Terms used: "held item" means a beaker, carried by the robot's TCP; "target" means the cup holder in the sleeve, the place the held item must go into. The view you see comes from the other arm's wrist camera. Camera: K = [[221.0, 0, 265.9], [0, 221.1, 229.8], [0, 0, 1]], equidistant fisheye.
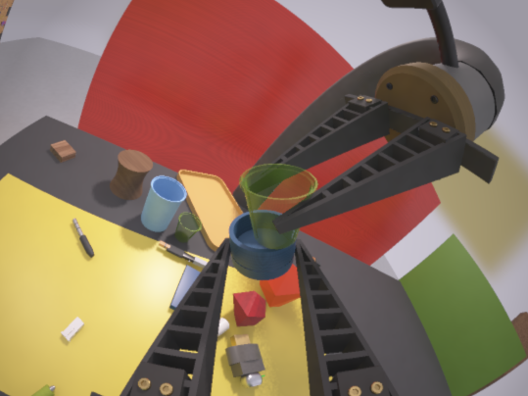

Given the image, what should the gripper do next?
Shift the beaker 7.1 mm left and 7.8 mm farther from the camera. Then push it straight in.

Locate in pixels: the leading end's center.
[275, 234]

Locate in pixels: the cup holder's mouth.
[263, 228]

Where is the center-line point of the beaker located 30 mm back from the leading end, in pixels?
[278, 185]

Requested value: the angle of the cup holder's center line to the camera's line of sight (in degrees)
52 deg

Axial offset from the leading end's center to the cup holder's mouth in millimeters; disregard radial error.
2.5 mm

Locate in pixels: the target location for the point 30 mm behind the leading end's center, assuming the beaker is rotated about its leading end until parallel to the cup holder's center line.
[278, 184]

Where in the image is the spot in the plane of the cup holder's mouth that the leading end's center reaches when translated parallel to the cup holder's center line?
[275, 237]
